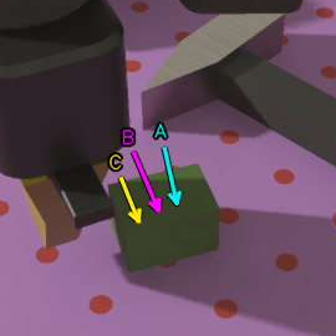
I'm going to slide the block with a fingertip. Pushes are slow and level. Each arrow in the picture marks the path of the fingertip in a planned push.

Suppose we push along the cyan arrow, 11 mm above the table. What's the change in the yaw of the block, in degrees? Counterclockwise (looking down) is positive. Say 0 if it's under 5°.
-24
